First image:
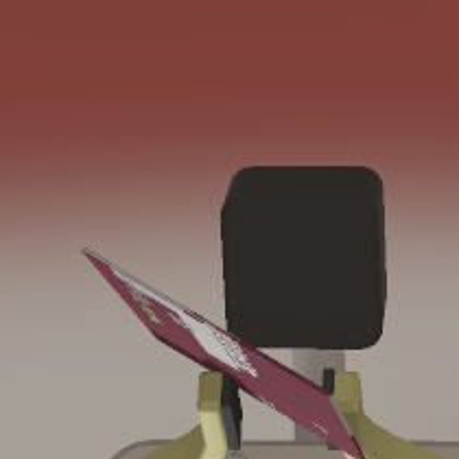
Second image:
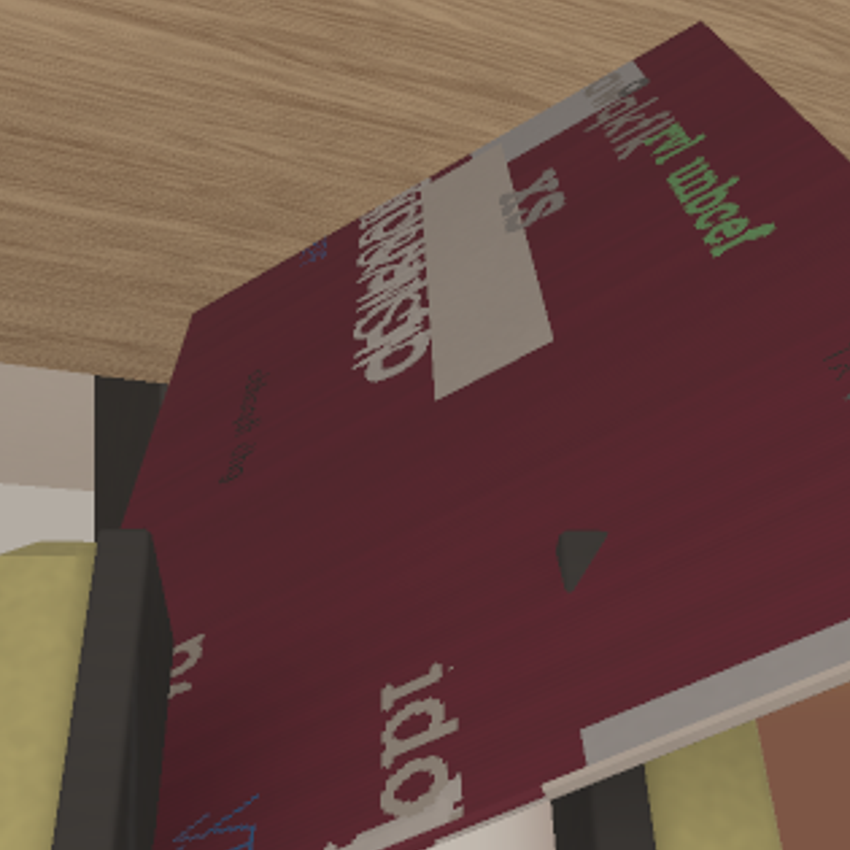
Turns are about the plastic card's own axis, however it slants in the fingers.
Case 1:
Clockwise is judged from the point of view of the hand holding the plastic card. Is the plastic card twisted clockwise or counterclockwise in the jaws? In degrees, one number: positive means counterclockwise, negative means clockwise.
30

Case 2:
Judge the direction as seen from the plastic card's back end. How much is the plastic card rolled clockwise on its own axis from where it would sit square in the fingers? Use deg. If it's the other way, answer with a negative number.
-30

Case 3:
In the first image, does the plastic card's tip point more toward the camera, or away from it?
toward

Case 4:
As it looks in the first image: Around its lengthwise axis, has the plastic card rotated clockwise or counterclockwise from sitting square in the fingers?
clockwise
